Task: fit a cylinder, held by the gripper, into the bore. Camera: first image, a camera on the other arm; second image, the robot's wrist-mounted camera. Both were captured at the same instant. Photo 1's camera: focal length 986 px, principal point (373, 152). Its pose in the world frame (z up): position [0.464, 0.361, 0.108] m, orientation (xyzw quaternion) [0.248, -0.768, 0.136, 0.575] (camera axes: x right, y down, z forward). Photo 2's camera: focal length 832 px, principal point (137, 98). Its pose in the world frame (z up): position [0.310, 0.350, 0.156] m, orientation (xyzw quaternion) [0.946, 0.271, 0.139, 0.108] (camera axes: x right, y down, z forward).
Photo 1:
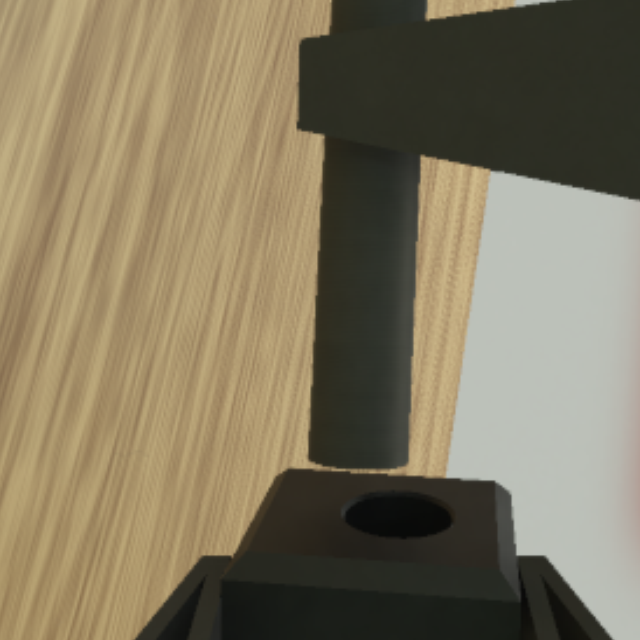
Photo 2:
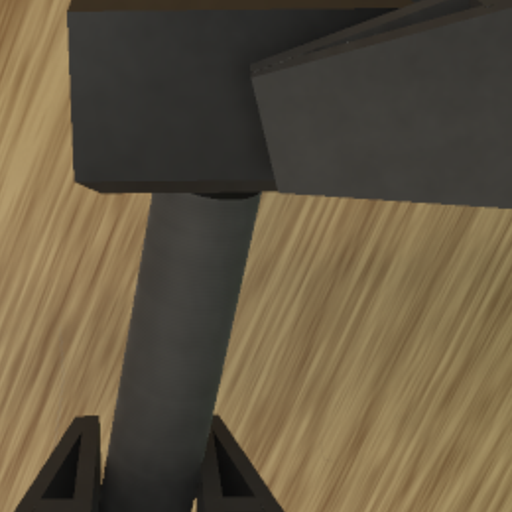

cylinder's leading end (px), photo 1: (358, 459)
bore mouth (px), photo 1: (398, 513)
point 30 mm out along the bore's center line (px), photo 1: (405, 257)
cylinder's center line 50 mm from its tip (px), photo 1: (377, 42)
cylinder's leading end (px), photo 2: (209, 175)
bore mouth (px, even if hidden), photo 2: (221, 144)
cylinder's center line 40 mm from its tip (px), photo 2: (153, 463)
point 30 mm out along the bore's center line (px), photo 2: (216, 387)
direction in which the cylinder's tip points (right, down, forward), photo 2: [0.15, -0.94, -0.32]
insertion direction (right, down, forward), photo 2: [-0.01, -0.95, -0.32]
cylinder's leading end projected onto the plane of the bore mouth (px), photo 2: (210, 126)
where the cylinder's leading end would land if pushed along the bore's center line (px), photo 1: (356, 507)
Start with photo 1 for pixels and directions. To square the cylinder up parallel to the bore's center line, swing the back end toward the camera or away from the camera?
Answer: toward
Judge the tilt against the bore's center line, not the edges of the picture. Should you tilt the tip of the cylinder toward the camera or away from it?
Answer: away
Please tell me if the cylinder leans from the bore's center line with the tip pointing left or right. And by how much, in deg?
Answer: left, 1°
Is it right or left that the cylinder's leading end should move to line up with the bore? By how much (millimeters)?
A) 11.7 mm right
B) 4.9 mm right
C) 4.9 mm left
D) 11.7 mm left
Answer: B
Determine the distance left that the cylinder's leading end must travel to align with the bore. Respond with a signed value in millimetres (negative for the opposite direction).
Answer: -4.9
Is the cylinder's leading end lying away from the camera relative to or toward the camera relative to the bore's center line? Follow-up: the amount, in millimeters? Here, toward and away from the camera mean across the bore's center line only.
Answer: away, 1.2 mm
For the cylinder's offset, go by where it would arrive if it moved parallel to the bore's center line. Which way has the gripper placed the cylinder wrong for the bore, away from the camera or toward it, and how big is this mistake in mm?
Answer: Away from the camera, 1.2 mm.
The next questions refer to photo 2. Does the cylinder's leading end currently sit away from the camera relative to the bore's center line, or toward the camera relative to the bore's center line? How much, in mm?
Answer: away, 4.9 mm
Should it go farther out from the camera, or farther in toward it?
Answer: Farther in toward the camera, 4.9 mm.
